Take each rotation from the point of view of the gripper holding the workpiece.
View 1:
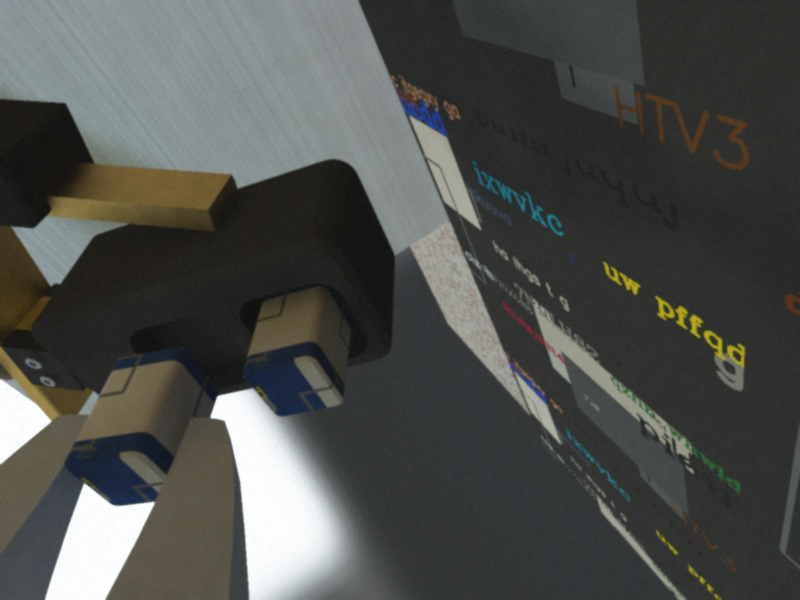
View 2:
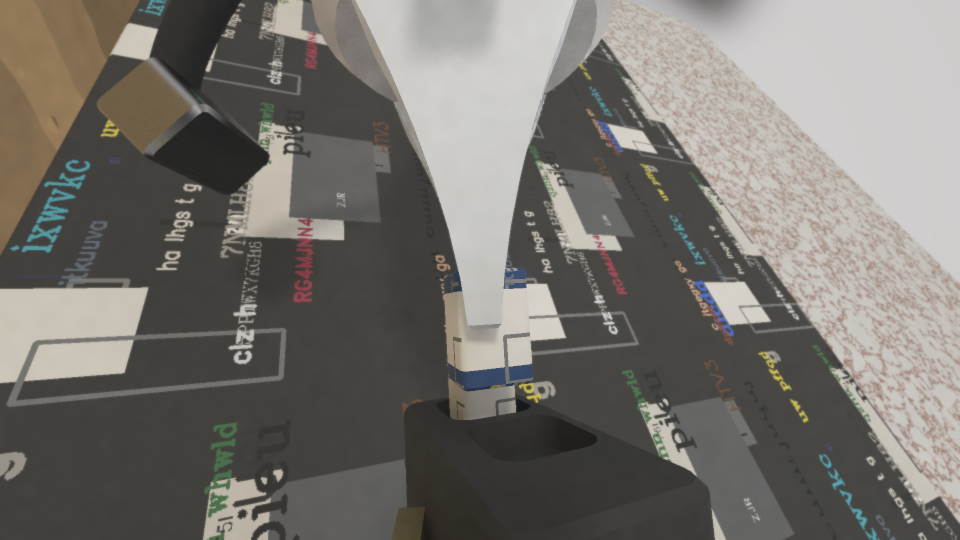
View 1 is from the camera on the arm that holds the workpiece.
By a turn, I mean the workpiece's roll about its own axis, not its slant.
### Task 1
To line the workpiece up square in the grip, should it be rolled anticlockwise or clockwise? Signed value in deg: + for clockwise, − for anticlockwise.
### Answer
16.5
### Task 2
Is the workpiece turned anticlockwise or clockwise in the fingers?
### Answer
Anticlockwise
